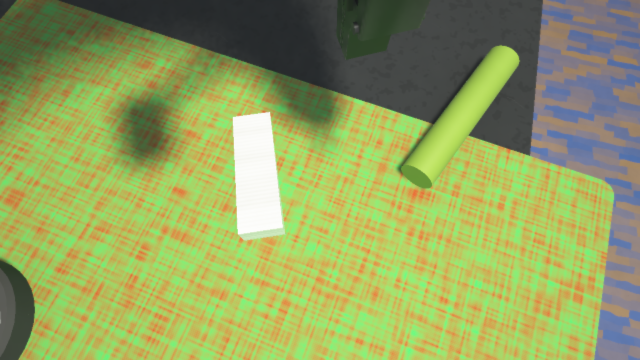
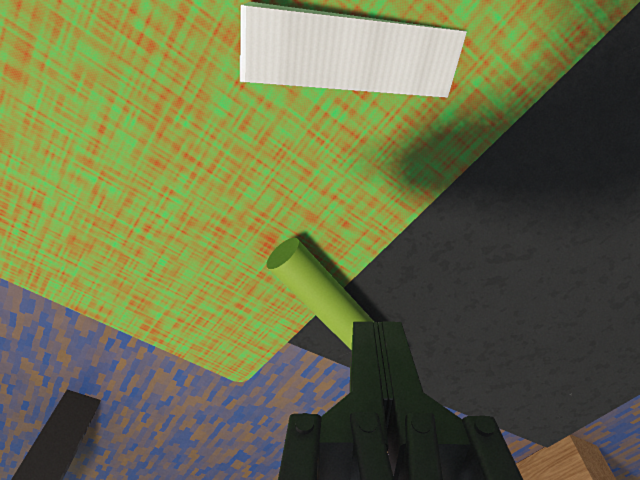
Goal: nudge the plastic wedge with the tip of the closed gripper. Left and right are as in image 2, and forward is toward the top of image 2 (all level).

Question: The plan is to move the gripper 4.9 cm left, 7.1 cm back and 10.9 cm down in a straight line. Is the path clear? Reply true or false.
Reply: false
